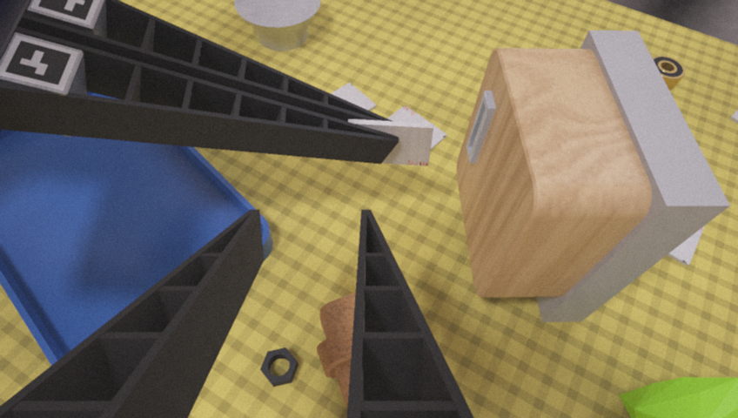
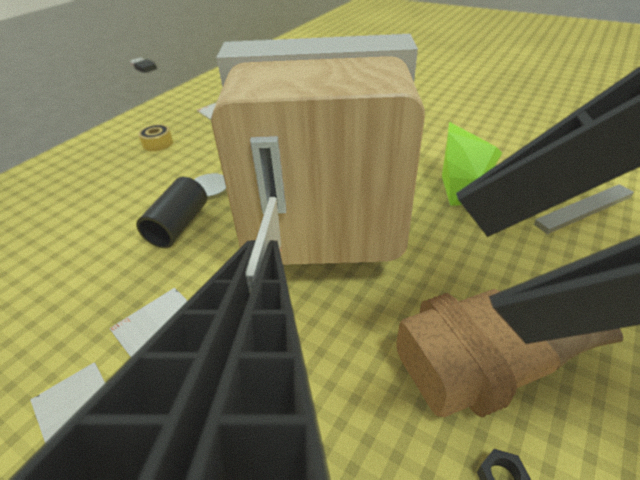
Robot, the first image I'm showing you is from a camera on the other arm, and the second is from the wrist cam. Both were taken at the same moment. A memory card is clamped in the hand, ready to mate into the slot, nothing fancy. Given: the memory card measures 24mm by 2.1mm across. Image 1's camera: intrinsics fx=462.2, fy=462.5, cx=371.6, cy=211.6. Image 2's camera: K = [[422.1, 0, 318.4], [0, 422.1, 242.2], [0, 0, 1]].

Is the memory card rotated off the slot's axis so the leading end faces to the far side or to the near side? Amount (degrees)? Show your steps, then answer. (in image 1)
If it were straight, the memory card would be seen about 80° from end-on
It's seen about 87° from end-on
Its tail end leans 87 - 80 = 7° to the far side, so its leading end points to the near side
So: near side, 7°
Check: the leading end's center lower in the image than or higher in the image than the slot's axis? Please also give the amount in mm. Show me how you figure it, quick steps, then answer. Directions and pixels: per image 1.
Leading end at (430, 146), slot at (476, 128)
Gap along the axis ≈ 16.9 mm
Pushed straight in, it lands at (473, 146)
Its miss has a component of 17.2 px toward the bottom of the picture
Scale that way ≈ 2.6 px/mm
Offset = 17.2 / 2.6 = 6.6 mm
So: lower, 6.6 mm
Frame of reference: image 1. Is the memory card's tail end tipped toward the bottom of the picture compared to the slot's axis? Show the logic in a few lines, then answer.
Leading end at (430, 146)
10 mm back along its center line: (405, 144)
If it were straight, that would be at (405, 146)
The difference has a component of 1.4 px toward the top of the picture
At about 2.58 px/mm, that's 1.4 / 2.58 = 0.5 mm
Its tail end leans asin(0.5 / 10) = 3° that way, so its leading end points toward the bottom of the picture
So: no
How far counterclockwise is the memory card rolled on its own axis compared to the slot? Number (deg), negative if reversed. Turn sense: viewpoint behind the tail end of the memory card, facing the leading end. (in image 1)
-2
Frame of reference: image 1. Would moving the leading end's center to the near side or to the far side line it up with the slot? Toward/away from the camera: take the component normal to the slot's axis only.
near side
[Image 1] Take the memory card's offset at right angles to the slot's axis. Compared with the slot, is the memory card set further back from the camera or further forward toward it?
Further back
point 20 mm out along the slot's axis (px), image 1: (424, 128)
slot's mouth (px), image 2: (269, 180)
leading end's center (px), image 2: (276, 224)
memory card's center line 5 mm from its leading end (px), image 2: (273, 235)
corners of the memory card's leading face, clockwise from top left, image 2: (270, 196), (276, 197), (281, 249), (275, 248)
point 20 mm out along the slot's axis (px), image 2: (263, 215)
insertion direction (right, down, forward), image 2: [0.00, -0.67, 0.74]
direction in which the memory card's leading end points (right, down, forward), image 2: [0.12, -0.72, 0.68]
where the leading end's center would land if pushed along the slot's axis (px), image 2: (279, 194)
